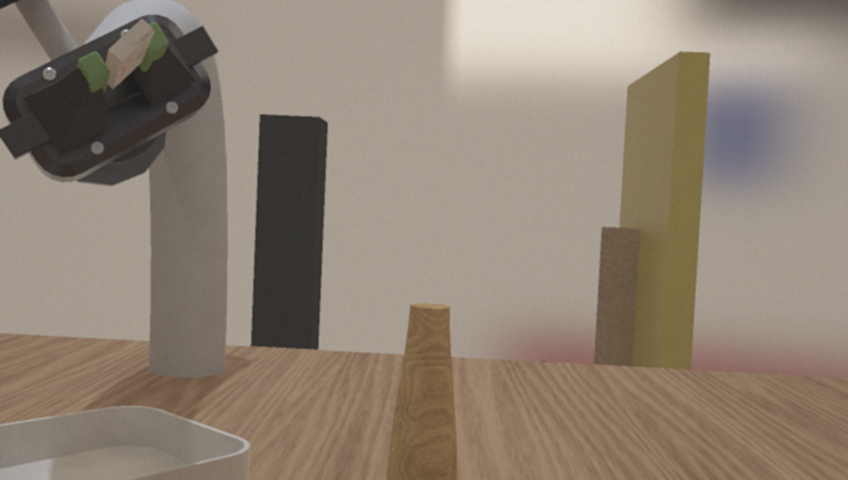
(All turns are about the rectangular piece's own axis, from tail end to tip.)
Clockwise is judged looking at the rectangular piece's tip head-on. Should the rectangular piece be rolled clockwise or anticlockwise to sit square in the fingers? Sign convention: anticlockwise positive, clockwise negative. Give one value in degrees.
-15.3

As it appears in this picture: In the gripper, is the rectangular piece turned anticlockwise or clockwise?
Anticlockwise

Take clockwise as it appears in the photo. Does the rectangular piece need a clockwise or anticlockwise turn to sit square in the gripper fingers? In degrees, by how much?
15.3° clockwise

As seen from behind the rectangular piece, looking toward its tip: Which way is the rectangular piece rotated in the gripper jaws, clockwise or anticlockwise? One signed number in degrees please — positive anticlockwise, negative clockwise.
-15.3
